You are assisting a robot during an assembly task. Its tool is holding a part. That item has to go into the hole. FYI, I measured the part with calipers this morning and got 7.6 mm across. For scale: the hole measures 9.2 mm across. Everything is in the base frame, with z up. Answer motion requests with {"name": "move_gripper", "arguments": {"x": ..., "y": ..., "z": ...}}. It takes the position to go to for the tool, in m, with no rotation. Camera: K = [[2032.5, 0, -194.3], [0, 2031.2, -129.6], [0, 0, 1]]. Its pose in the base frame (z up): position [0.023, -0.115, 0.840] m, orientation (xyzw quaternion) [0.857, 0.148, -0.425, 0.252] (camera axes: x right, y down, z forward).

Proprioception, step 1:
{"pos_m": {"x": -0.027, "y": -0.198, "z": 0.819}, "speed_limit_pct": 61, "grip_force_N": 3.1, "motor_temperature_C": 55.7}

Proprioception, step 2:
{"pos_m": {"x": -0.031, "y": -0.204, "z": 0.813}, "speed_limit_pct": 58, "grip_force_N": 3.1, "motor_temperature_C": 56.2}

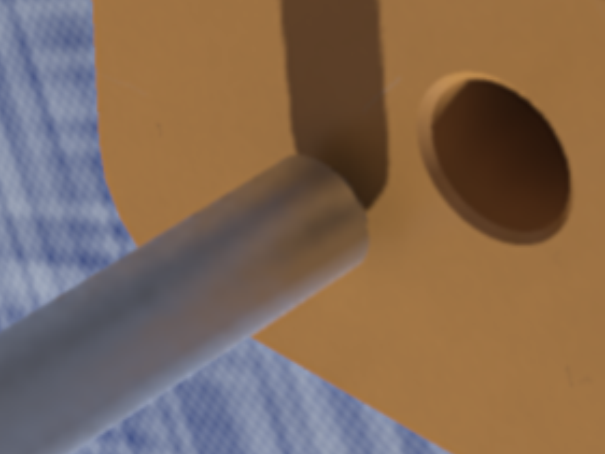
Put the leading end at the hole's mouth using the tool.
{"name": "move_gripper", "arguments": {"x": -0.022, "y": -0.194, "z": 0.812}}
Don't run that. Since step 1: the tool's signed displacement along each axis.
{"x": -0.004, "y": -0.006, "z": -0.006}
